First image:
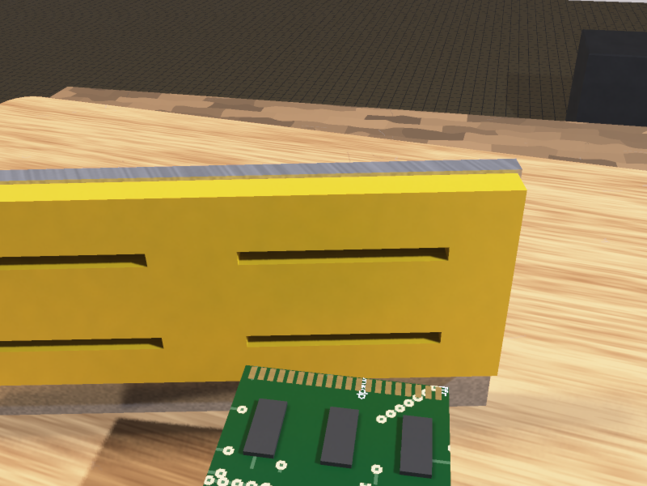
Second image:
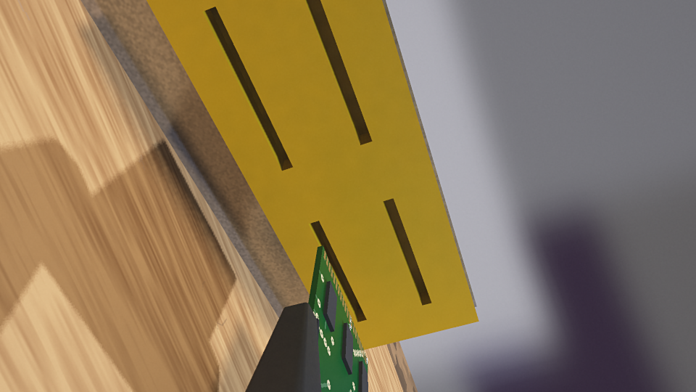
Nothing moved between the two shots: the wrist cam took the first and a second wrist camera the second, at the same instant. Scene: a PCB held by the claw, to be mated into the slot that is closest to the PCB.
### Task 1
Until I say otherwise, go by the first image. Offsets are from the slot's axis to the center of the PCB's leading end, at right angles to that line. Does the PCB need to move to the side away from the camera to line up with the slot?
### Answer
Yes
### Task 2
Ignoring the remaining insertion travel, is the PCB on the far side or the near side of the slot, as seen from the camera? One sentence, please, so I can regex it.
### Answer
It is on the near side.
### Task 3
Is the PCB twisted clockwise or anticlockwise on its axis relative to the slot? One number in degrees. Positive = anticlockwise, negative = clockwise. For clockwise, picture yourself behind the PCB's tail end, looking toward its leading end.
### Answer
-2
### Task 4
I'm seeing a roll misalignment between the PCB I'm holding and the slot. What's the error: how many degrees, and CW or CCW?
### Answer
2° CW
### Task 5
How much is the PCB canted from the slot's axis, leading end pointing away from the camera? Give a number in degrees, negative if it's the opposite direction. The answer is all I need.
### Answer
+1
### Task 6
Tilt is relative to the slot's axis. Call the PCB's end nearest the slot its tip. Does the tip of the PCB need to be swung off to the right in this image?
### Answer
No.
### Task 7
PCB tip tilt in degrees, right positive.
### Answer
8
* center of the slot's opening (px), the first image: (343, 339)
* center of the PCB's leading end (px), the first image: (345, 378)
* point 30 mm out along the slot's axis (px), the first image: (348, 445)
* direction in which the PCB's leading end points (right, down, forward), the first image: [0.14, -0.53, 0.84]
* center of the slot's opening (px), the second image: (339, 275)
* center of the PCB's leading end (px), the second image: (344, 306)
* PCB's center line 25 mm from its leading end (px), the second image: (340, 370)
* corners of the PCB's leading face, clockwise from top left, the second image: (317, 247), (323, 245), (367, 358), (362, 359)
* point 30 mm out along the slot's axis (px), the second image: (339, 353)
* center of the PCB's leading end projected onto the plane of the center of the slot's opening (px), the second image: (343, 274)
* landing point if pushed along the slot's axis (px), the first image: (343, 335)
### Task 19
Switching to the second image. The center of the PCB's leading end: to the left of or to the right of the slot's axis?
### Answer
right
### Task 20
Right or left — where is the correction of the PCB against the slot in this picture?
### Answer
Left
